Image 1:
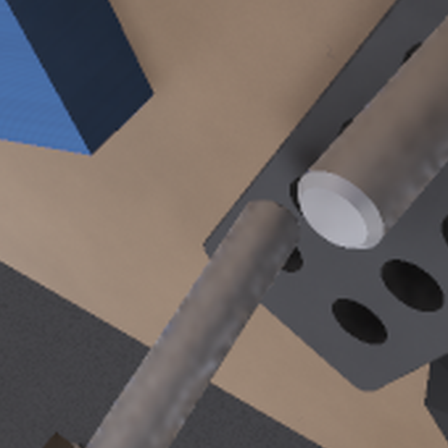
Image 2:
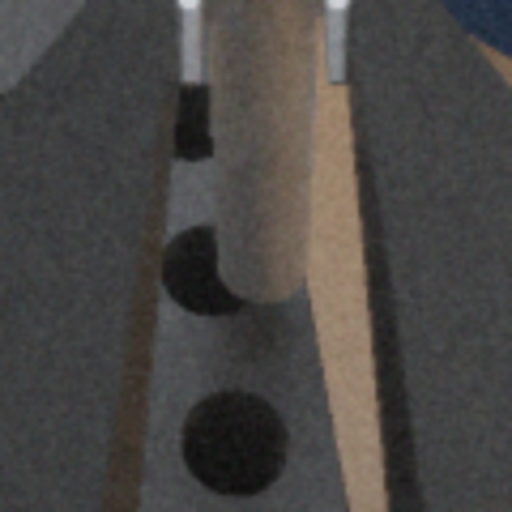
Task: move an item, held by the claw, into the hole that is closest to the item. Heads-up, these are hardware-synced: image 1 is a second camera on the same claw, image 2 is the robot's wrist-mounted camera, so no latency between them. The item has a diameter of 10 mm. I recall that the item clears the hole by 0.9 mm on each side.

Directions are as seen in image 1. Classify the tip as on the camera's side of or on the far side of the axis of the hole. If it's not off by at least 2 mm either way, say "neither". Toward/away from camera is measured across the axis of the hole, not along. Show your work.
Image 1: tip at x=276, y=217, hole at x=319, y=204
Image 2: tip at x=263, y=265, hole at x=210, y=269
Let g be the gap along the axis, d the offset away from image 1's camera, and s the offset to the right in image 1
s ≈ -3.8 mm
In image 1 it looks 5.7 mm out along the axis: 0.84 g + 0.54 d + 0.01 s = 5.7
In image 2 it looks 1.7 mm out along the axis: 0.5 g + 0.82 d - 0.29 s = 1.7
Solving: g = 10.5 mm, d = -5.7 mm
Final answer: Camera's side

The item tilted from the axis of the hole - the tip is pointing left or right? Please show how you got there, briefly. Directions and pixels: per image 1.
Tip at x=276, y=217
30 mm back along its center line: x=180, y=365
If it were straight, that would be at x=157, y=349
The difference has a component of 27.8 px right
At about 6.76 px/mm, that's 27.8 / 6.76 = 4.1 mm
Its rear end leans asin(4.1 / 30) = 8° that way, so its tip points left
Final answer: Left

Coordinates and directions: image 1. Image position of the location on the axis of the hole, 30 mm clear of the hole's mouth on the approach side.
x=208, y=329

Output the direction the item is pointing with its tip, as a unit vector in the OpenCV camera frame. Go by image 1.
[0.53, -0.78, 0.33]

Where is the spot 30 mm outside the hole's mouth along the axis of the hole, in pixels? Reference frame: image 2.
x=242, y=121

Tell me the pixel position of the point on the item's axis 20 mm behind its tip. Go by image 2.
x=263, y=170

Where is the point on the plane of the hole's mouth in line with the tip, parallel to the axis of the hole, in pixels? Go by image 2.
x=251, y=312

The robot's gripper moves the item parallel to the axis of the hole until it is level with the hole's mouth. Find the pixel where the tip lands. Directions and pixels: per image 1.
x=314, y=174

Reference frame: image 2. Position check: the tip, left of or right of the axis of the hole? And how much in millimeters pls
Right, 5.6 mm

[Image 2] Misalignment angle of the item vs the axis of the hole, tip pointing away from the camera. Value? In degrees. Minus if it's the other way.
+4
